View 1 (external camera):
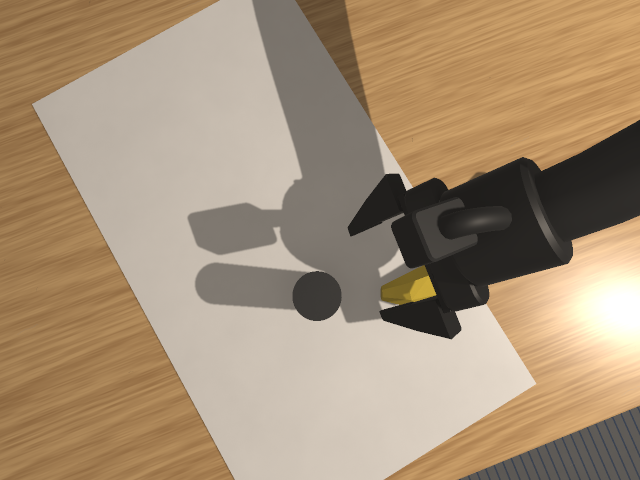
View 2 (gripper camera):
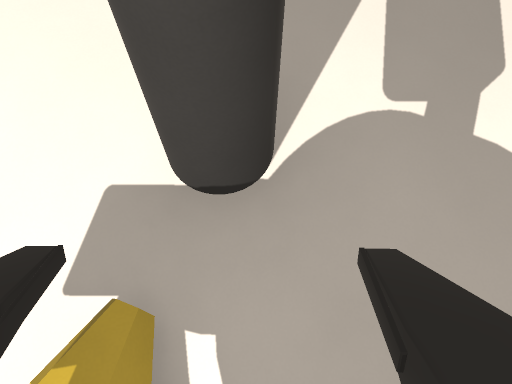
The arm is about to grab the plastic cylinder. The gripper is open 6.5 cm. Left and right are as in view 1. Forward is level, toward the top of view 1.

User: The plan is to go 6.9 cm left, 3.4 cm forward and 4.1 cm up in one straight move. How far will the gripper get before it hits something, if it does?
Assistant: About 4.3 cm
